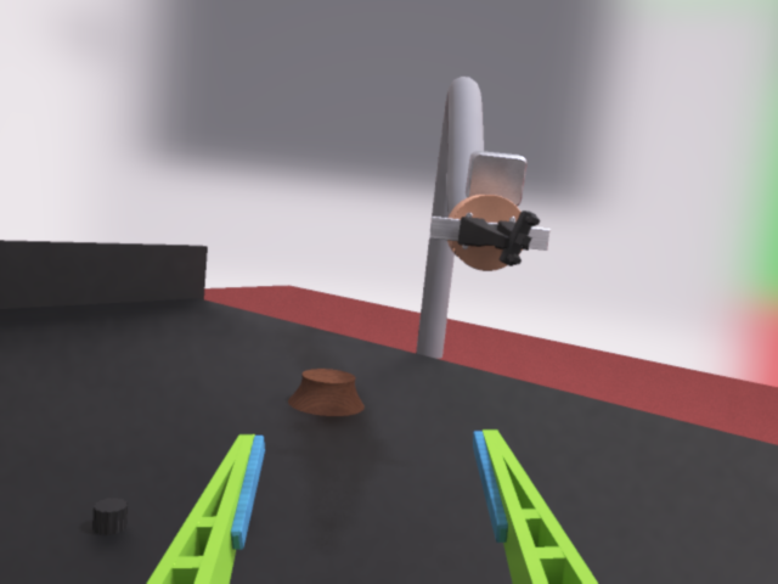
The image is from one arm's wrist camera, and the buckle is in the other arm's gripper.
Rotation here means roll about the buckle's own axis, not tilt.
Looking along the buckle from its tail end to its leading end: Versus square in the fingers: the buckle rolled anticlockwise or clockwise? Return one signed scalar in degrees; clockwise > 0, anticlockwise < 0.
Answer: -18
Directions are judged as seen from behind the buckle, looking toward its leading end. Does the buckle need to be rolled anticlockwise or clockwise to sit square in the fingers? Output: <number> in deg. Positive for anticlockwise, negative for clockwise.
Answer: -18
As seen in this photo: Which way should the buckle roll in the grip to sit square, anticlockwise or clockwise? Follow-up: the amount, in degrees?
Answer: Anticlockwise, 18°
